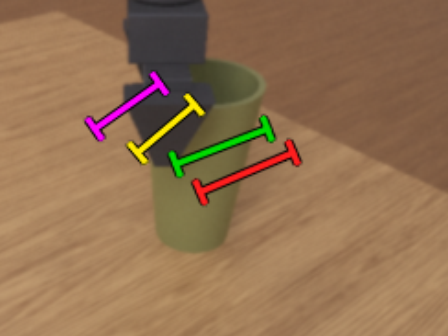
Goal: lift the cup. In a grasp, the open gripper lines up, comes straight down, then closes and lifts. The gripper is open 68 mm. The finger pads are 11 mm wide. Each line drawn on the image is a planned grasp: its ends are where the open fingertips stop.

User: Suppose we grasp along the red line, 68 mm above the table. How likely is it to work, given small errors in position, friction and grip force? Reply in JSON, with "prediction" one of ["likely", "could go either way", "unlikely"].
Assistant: {"prediction": "unlikely"}
